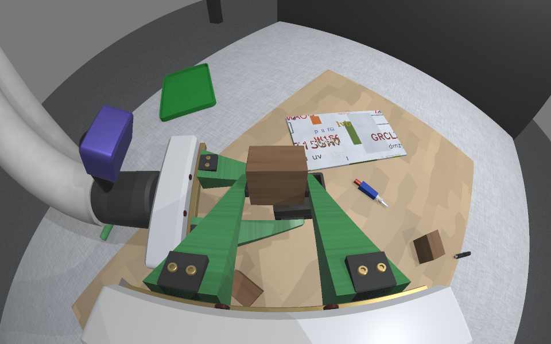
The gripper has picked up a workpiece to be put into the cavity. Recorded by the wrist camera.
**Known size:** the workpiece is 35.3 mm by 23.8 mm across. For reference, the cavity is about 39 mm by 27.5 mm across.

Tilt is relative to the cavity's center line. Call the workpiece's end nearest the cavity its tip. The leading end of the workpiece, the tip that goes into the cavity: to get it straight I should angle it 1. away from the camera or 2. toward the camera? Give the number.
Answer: 1
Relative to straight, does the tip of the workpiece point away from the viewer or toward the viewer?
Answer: toward
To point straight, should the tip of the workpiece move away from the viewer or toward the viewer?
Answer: away
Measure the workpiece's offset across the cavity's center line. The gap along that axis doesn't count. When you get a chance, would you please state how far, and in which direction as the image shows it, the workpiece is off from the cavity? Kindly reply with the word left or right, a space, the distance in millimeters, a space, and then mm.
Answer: left 16.8 mm
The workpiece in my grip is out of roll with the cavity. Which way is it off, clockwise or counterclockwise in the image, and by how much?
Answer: Clockwise, by 3°.
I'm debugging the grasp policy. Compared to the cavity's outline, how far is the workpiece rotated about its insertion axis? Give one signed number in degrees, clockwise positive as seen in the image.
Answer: 3°
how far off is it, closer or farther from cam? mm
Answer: closer, 10.2 mm
